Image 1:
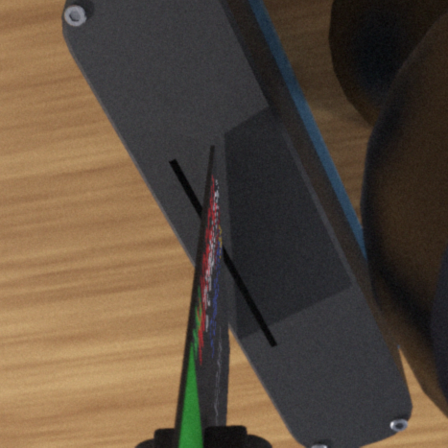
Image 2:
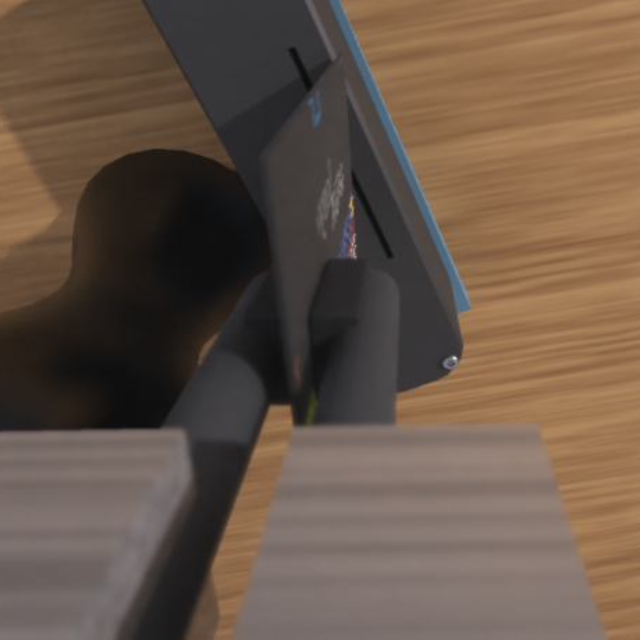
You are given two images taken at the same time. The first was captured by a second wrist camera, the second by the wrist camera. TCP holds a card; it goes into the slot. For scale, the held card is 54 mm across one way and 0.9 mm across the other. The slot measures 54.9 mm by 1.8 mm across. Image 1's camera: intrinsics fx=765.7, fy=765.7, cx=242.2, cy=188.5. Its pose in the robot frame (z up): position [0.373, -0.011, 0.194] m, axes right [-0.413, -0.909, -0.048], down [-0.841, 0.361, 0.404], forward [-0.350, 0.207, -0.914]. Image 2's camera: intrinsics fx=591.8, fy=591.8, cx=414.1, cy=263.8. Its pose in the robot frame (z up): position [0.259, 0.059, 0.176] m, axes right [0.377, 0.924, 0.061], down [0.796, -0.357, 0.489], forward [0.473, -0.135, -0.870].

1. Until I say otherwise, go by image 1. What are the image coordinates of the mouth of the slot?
(226, 259)

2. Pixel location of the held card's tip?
(221, 254)

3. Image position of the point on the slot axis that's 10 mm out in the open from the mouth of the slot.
(225, 284)

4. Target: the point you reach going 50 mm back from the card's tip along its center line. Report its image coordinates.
(208, 417)

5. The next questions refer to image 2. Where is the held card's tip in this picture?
(349, 173)

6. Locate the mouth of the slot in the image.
(344, 161)

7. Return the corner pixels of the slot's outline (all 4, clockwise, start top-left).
(288, 52), (295, 49), (393, 255), (386, 257)

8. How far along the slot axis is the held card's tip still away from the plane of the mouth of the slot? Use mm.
2 mm

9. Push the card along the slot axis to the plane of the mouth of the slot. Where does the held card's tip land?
(350, 171)

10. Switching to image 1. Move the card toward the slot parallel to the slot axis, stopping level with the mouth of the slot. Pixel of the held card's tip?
(221, 250)

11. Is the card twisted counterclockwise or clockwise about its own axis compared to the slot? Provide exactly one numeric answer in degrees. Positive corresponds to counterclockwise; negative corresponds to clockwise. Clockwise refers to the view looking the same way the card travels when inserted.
-21.6

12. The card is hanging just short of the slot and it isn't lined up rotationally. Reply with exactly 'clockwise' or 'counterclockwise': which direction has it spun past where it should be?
clockwise

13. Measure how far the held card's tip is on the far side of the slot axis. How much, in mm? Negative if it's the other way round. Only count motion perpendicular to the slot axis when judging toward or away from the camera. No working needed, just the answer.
-2

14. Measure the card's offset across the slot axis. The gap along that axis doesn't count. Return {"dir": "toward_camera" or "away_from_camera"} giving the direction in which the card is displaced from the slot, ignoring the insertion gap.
{"dir": "toward_camera"}

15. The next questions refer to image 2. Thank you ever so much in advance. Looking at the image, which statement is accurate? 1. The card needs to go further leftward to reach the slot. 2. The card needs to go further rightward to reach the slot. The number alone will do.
1

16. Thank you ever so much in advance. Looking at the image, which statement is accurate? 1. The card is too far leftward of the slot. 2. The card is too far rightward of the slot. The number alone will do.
2
